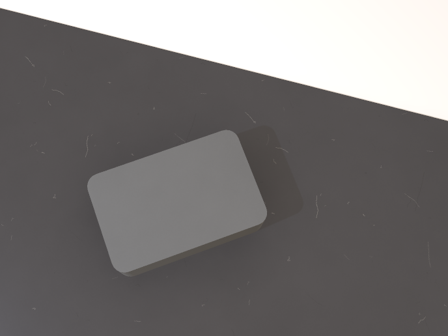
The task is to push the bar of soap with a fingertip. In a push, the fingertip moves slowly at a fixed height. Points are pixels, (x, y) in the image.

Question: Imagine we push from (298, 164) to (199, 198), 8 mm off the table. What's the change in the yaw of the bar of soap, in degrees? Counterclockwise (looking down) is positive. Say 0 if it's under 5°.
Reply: 0
